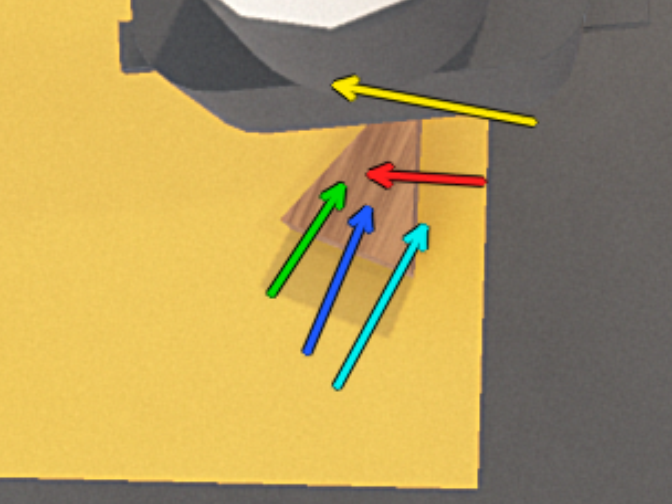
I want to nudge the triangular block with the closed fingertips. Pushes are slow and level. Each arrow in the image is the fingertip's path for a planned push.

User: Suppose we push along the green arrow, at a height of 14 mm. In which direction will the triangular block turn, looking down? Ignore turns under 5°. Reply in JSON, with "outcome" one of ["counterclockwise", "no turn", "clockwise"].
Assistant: {"outcome": "clockwise"}

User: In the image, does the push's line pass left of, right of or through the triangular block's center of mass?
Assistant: Left of it

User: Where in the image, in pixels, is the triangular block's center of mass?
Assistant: (373, 190)

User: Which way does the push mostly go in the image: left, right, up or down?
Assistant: up
